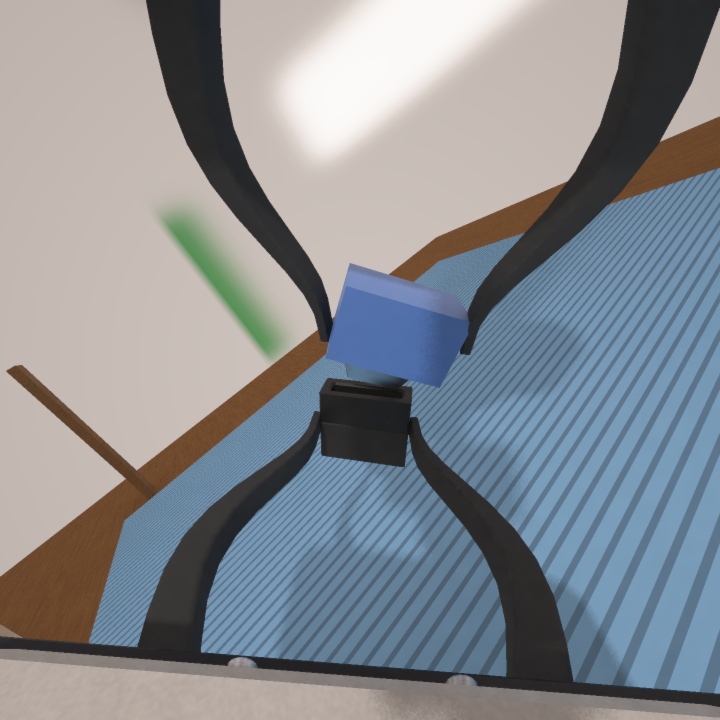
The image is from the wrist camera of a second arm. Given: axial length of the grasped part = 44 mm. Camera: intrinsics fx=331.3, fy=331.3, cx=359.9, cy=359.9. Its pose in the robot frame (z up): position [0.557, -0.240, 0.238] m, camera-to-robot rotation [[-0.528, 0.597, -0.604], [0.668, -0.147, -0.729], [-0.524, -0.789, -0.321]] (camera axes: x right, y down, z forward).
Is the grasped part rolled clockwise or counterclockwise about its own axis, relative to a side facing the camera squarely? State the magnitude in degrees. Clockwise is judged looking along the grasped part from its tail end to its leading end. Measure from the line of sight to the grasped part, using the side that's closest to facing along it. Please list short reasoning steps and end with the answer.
Across its leading end, its midline runs from (347, 375) to (396, 387)
Square to the camera, that would run from (348, 372) to (396, 390)
So it's rolled about 13° counterclockwise
Answer: Counterclockwise, 13°
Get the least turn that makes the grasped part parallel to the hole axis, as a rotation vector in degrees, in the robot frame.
[16, 5, 3]
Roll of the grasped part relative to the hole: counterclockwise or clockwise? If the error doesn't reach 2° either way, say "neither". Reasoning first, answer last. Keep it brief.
Across its leading end, its midline runs from (347, 375) to (396, 387)
Matched to the hole, that would run from (348, 372) to (396, 390)
So it's rolled about 10° counterclockwise
Answer: Counterclockwise
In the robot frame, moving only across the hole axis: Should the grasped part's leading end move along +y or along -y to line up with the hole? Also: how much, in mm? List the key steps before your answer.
Move right ≈ -2.4 mm, along [-0.48, 0.68, -0.55]
Move to the far side ≈ 1.5 mm, along [-0.82, -0.57, 0.02]
y: -2.4 × 0.68 + 1.5 × -0.57 = -2.5 mm
Answer: -y, 2.5 mm
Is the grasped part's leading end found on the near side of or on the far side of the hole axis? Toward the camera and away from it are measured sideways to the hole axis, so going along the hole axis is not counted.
Near side
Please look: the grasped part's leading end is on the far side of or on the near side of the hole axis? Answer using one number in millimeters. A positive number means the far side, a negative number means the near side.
-1.5
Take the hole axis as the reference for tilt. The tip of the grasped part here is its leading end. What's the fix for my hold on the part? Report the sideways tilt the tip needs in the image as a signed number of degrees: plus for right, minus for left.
16°
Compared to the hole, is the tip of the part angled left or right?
Left.
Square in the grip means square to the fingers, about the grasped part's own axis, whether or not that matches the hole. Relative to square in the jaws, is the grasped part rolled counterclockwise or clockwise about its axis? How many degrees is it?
Counterclockwise, 10°
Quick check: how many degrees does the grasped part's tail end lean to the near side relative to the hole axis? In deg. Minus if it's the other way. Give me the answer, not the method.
6
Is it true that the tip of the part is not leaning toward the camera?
Yes
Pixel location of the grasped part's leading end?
(372, 381)
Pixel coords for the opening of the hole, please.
(366, 390)
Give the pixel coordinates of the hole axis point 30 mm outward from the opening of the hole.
(369, 328)
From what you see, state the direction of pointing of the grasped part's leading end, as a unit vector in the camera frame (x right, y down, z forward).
[-0.29, 0.81, 0.51]
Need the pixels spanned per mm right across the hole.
2.2
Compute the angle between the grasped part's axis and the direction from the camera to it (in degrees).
56°
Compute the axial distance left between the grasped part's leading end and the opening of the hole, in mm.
5.5 mm
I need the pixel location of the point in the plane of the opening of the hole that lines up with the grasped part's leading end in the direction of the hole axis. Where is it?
(371, 391)
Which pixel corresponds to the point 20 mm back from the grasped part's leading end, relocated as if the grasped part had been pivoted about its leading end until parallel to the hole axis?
(374, 340)
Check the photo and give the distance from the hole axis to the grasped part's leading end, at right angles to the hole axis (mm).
2.8 mm
